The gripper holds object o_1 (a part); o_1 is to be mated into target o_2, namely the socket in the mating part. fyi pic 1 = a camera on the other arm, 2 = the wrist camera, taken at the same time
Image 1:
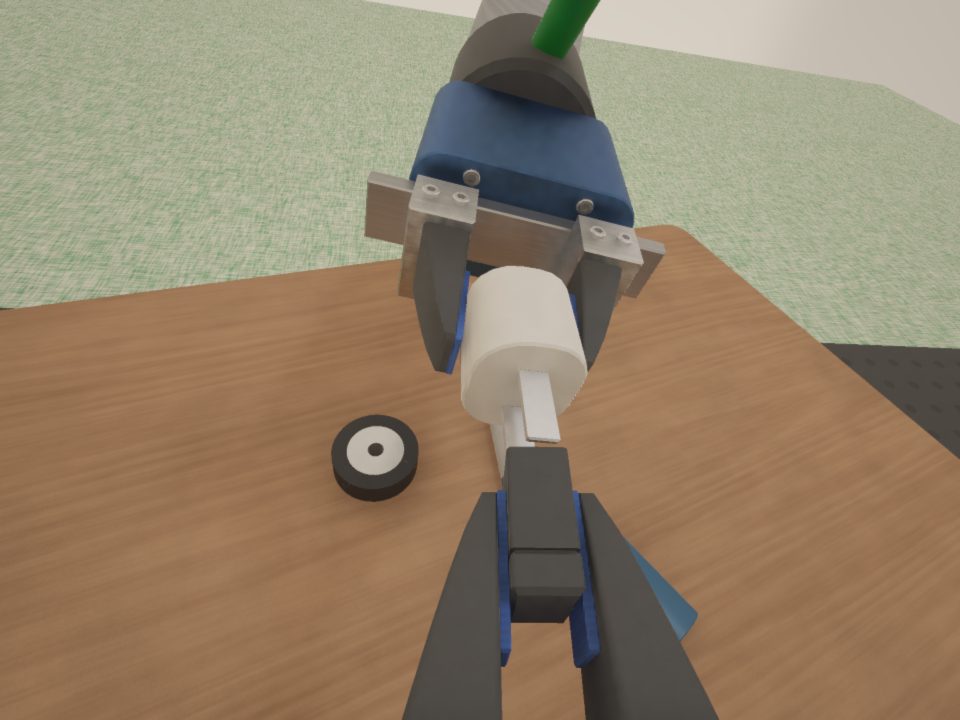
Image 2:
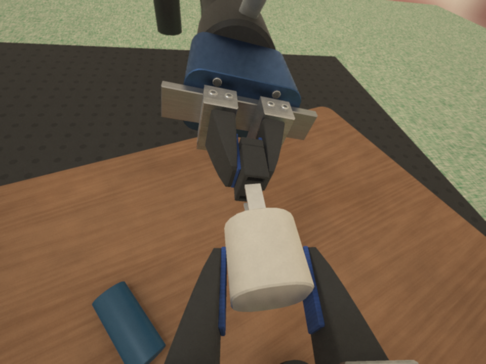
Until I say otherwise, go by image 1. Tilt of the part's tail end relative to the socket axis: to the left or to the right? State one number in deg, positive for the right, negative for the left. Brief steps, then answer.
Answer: Tip at (532, 458)
30 mm back along its center line: (517, 345)
If it were straight, that would be at (523, 345)
The difference has a component of 6.8 px to the left
At about 4.25 px/mm, that's 6.8 / 4.25 = 1.6 mm
Its tail end leans asin(1.6 / 30) = 3° that way, so its tip points to the right
Answer: -3
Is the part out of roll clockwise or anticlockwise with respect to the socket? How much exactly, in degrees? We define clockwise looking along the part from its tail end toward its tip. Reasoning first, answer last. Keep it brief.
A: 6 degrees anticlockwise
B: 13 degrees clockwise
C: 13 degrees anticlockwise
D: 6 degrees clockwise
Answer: Across its tip, its midline runs from (516, 457) to (547, 460)
Matched to the socket, that would run from (516, 459) to (548, 458)
So it's rolled about 13° anticlockwise
Answer: C
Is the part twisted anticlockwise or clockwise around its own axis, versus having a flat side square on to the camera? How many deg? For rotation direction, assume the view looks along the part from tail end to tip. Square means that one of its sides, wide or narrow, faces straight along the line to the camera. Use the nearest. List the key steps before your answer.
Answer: Across its tip, its midline runs from (516, 457) to (547, 460)
Square to the camera, that would run from (516, 460) to (548, 456)
So it's rolled about 22° anticlockwise
Answer: Anticlockwise, 22 degrees
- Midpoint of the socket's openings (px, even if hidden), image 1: (532, 471)
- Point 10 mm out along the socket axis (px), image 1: (528, 426)
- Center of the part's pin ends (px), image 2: (251, 194)
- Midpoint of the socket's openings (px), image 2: (251, 189)
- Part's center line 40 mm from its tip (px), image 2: (270, 295)
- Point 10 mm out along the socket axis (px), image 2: (253, 209)
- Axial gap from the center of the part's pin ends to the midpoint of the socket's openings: 2.5 mm
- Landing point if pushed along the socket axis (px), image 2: (250, 189)
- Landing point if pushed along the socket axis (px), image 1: (533, 470)
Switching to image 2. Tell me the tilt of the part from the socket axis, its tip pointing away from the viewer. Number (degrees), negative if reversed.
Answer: -1
